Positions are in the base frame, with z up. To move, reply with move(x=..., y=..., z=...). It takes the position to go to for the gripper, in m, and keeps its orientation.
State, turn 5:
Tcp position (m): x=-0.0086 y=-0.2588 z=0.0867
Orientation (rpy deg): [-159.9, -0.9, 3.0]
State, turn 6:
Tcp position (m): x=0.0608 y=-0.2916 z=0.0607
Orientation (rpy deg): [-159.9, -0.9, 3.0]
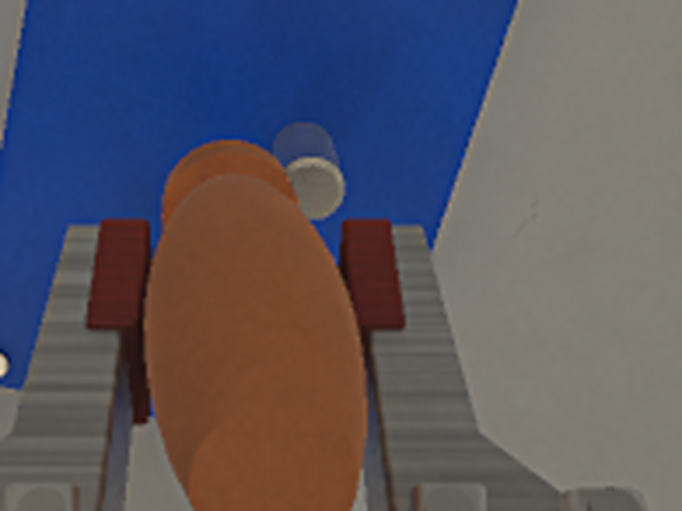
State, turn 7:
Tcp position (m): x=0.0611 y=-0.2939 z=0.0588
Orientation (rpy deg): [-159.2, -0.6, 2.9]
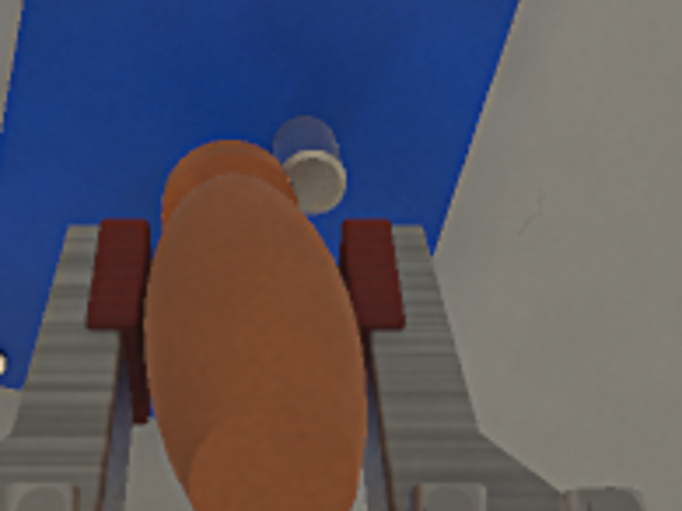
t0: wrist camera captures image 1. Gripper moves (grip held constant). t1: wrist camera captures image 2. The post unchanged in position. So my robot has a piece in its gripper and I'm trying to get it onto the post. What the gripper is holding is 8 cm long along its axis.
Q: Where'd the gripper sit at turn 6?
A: x=0.0608 y=-0.2916 z=0.0607
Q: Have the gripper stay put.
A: move(x=0.0611, y=-0.2939, z=0.0588)
